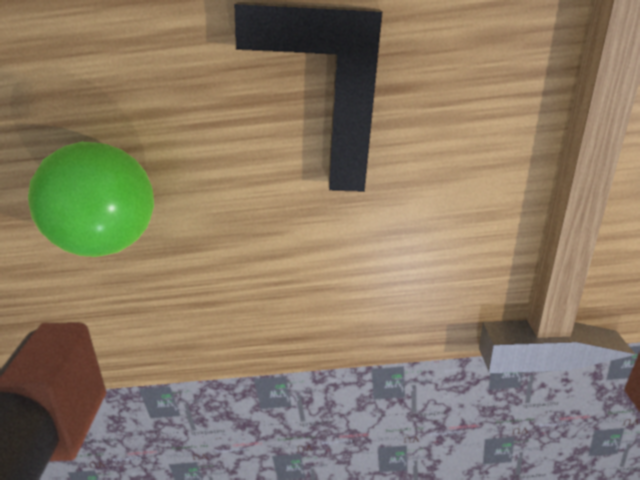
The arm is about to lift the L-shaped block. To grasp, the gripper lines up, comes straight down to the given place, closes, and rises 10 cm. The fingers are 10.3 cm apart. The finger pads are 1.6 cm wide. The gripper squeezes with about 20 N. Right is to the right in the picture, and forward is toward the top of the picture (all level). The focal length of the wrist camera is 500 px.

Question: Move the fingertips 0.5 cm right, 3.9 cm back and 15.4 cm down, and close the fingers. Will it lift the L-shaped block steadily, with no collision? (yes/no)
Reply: no

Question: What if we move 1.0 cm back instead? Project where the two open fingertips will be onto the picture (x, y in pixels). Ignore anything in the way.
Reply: [109, 398] and [619, 394]

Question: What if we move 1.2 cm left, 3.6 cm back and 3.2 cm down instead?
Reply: [127, 375] and [492, 373]

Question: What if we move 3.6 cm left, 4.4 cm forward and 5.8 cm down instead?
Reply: [2, 63] and [418, 62]
